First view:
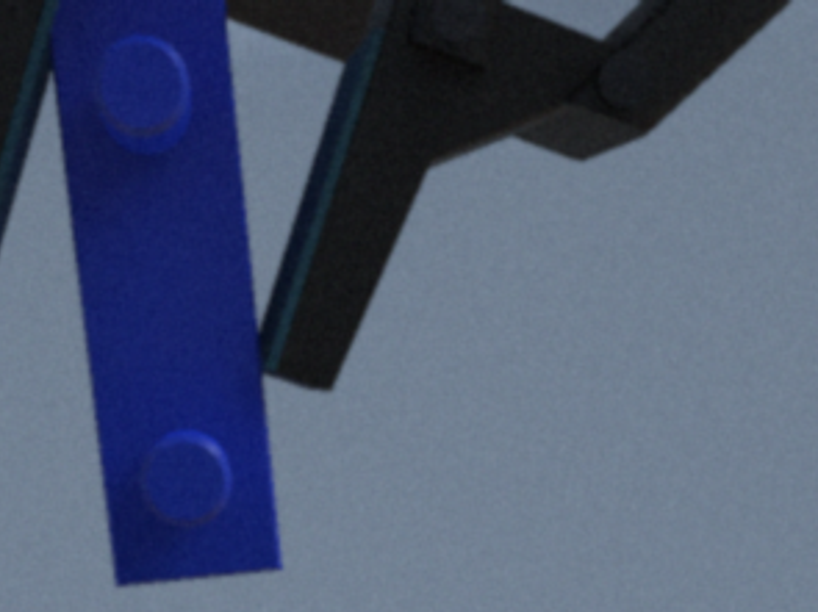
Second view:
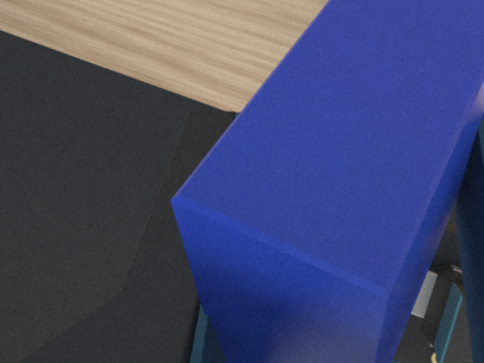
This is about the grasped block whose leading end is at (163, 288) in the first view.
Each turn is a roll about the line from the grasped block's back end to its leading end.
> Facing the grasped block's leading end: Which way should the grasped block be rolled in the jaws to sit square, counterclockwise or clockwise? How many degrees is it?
24.3° clockwise
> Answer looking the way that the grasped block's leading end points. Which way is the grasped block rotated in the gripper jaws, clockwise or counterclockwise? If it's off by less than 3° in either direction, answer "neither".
clockwise
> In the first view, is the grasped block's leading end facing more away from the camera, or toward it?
toward
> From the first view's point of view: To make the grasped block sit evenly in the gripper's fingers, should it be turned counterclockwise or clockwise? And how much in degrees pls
24.3° clockwise
